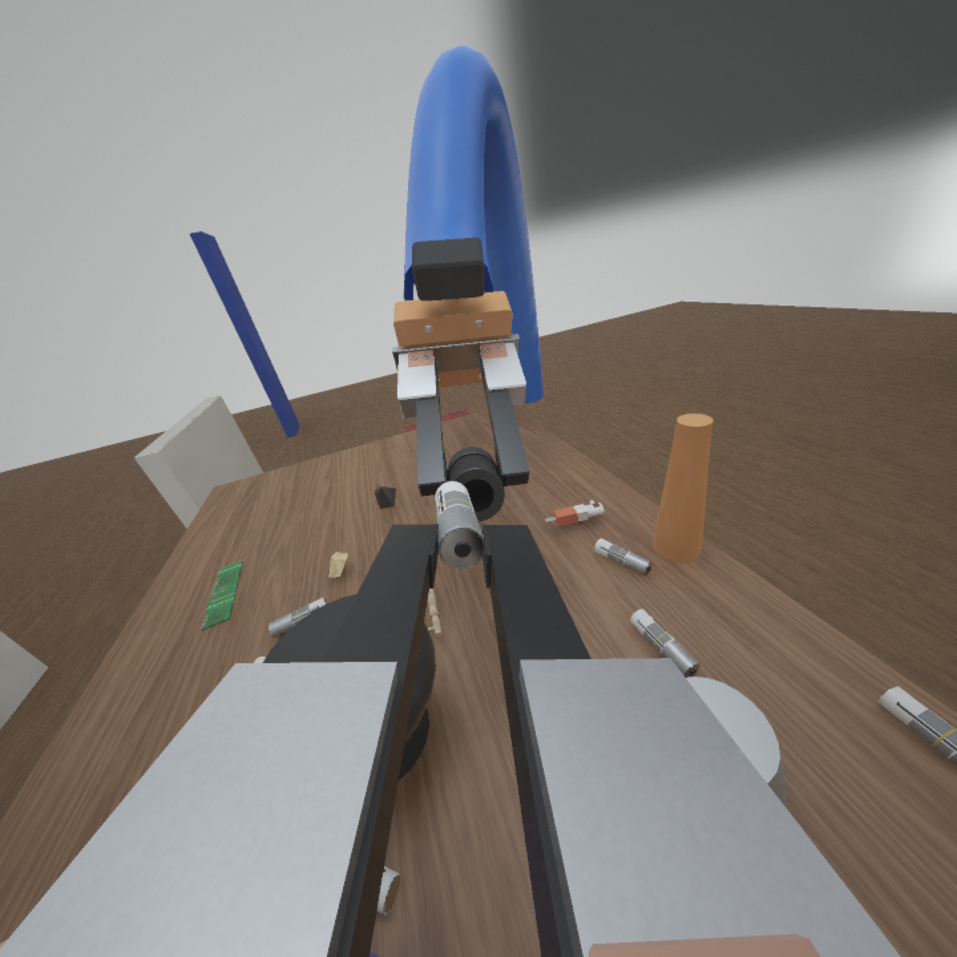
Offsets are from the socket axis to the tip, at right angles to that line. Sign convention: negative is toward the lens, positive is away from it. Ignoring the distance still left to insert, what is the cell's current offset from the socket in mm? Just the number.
-3
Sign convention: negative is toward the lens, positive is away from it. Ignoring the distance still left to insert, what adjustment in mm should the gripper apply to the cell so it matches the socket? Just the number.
3
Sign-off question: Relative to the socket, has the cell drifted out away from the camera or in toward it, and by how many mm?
In toward the camera, 3 mm
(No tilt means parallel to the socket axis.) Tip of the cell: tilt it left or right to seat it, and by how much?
Right by 4.0°
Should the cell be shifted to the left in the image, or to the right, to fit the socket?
It should be shifted to the right.
